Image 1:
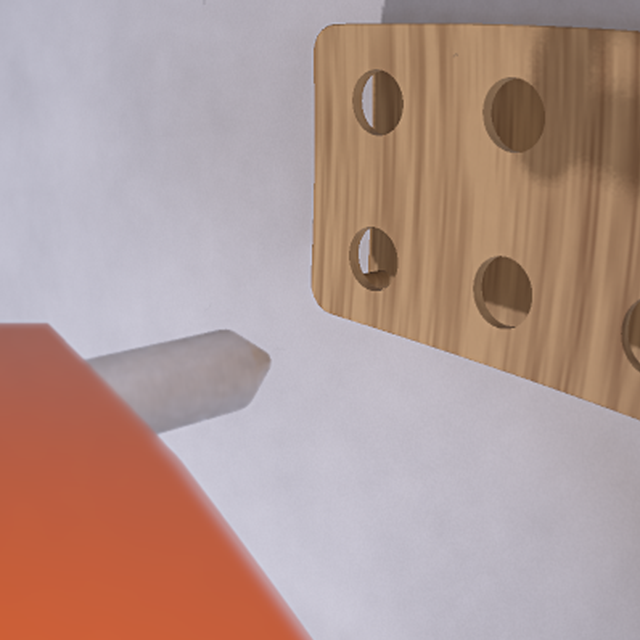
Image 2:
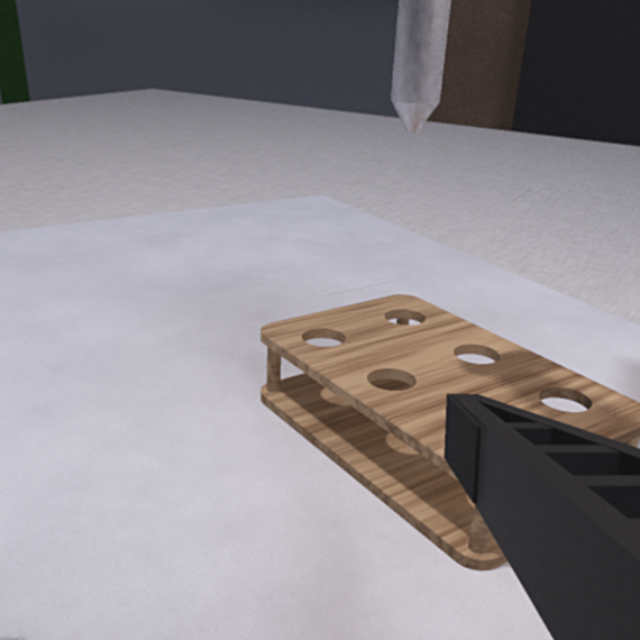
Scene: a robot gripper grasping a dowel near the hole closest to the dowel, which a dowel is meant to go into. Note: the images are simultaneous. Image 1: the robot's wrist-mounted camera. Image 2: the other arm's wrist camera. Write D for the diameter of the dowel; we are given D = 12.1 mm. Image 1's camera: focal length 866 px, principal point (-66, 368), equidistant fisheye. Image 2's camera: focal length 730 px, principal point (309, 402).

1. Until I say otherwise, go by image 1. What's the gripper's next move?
It's lined up and straight, so guide it straight in.
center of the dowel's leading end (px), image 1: (264, 360)
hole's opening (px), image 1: (502, 292)
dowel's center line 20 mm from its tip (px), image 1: (161, 387)
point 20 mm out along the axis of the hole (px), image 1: (451, 306)
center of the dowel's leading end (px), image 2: (412, 130)
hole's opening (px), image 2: (391, 379)
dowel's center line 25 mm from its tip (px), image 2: (422, 20)
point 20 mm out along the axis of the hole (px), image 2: (397, 318)
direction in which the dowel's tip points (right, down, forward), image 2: [-0.03, 0.87, 0.49]
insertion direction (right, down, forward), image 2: [-0.03, 0.87, 0.49]
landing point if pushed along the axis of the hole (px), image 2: (388, 379)
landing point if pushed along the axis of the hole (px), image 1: (501, 297)
